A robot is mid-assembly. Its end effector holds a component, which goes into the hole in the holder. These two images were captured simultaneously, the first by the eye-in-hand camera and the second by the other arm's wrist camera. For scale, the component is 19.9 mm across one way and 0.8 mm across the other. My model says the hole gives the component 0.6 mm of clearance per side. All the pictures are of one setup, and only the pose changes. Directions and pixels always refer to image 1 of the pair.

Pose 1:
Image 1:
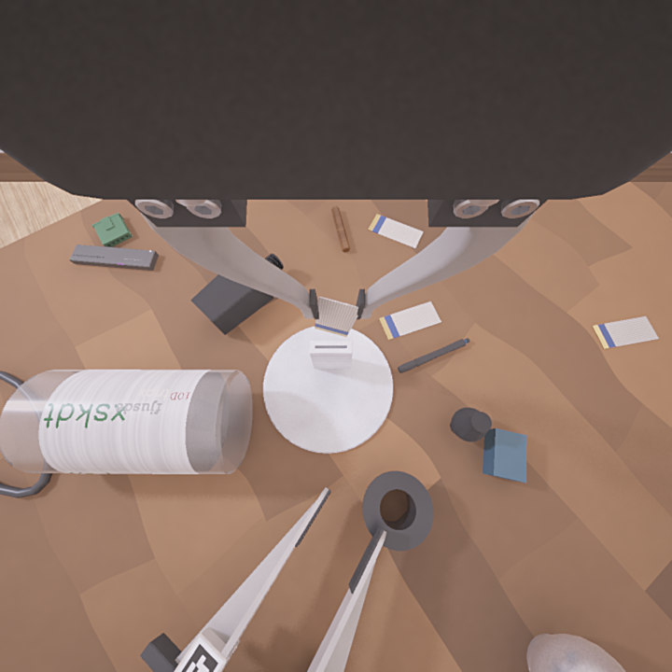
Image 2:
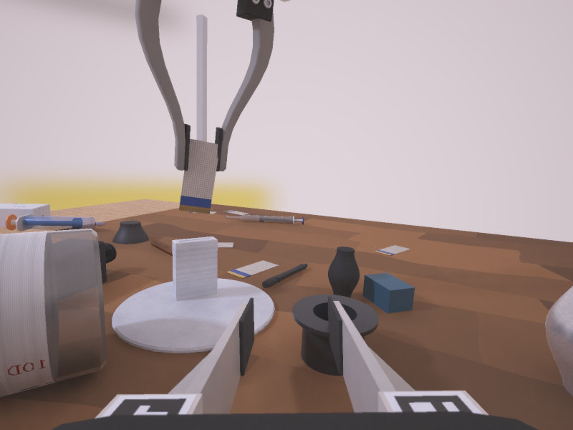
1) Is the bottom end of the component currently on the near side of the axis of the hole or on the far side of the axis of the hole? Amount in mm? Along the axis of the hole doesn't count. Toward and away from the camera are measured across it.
far side, 2.7 mm

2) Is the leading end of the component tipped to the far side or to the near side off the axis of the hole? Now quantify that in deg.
far side, 6 degrees

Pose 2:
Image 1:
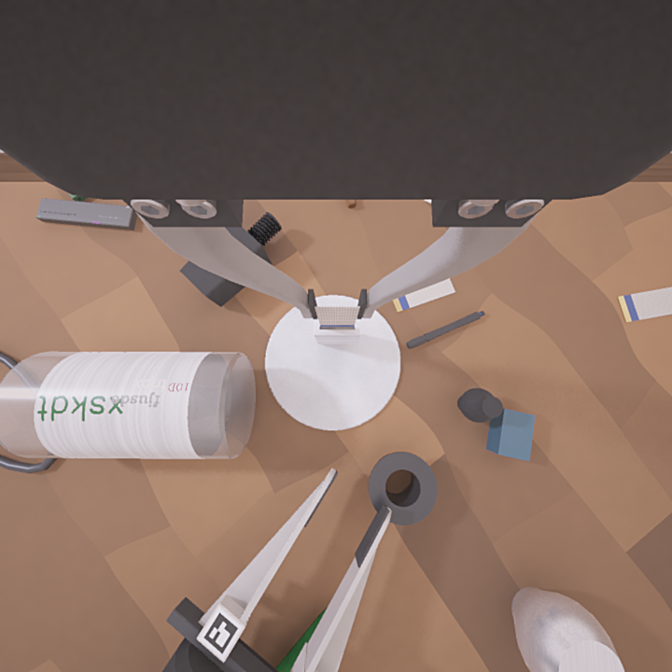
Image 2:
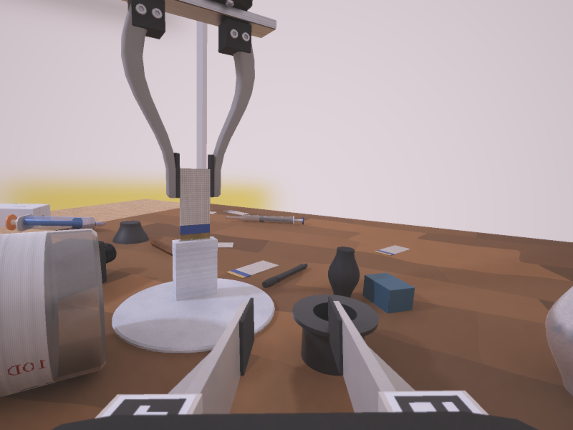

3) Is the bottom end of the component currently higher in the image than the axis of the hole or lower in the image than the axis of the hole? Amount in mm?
0.0 mm

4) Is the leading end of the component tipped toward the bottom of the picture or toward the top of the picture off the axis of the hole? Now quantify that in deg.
0 degrees

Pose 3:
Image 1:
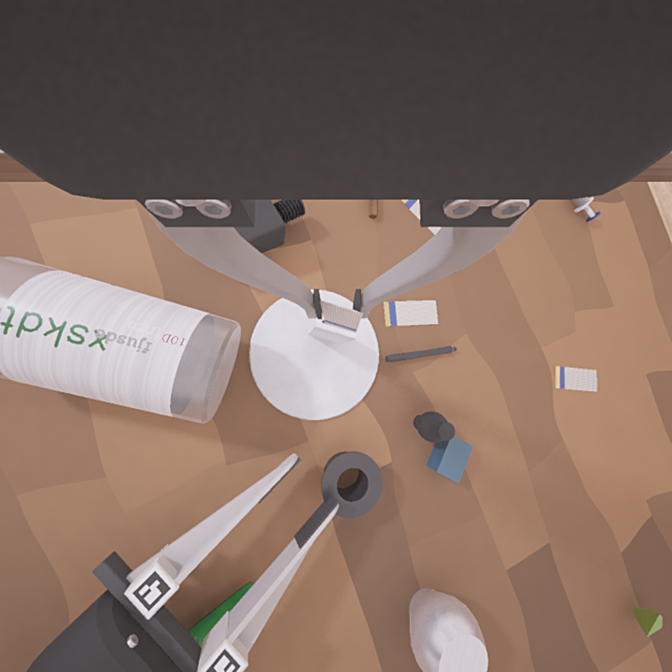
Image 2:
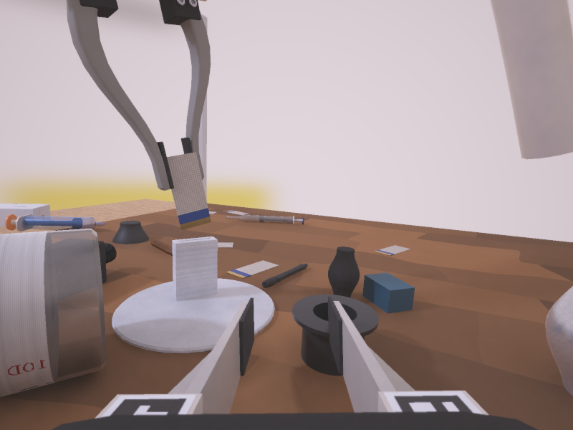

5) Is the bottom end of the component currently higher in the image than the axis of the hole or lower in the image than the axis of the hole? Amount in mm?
lower, 2.4 mm

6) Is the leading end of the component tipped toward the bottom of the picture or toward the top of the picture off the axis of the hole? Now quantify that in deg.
down, 3 degrees
